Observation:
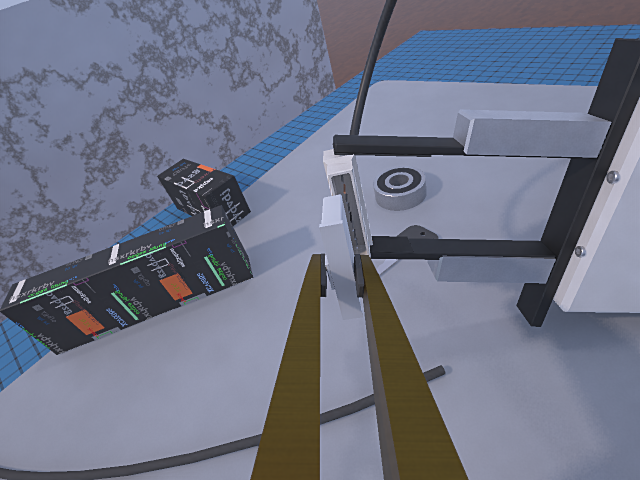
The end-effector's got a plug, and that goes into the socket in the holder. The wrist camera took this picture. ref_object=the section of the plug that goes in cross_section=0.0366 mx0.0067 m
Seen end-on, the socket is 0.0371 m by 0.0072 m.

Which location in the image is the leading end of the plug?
(341,238)
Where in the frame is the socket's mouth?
(350,218)
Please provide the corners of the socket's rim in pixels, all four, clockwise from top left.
(330,176), (349,172), (367,255), (350,259)
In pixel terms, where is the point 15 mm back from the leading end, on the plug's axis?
(342,261)
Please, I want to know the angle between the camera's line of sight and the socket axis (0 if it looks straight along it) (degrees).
28
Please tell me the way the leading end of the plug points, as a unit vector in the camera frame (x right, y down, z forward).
[0.04, -0.51, 0.86]
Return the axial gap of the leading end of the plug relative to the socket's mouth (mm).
7
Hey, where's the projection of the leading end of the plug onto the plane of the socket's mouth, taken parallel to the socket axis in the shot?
(341,229)
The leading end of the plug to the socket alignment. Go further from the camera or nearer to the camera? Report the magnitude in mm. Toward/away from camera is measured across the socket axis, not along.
5 mm nearer
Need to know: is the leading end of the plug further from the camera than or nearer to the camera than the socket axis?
further
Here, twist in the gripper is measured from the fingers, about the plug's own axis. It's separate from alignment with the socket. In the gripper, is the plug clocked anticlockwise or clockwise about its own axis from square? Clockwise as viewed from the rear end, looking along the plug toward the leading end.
anticlockwise
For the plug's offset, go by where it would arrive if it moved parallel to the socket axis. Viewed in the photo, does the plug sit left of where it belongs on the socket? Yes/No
Yes
